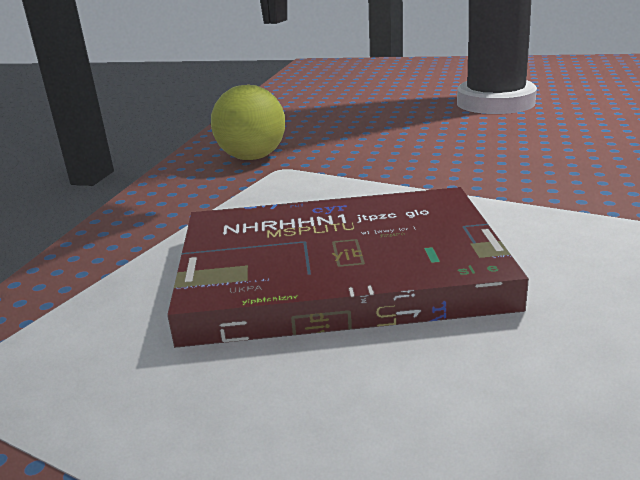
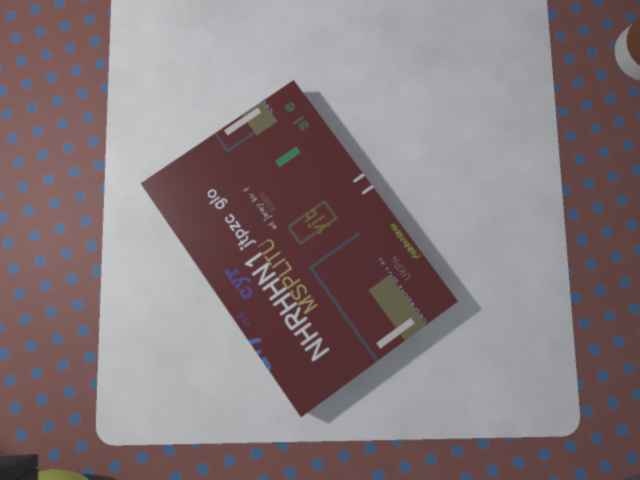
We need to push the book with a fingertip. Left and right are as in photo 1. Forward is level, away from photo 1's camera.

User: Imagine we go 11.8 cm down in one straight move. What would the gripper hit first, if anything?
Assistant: Nothing
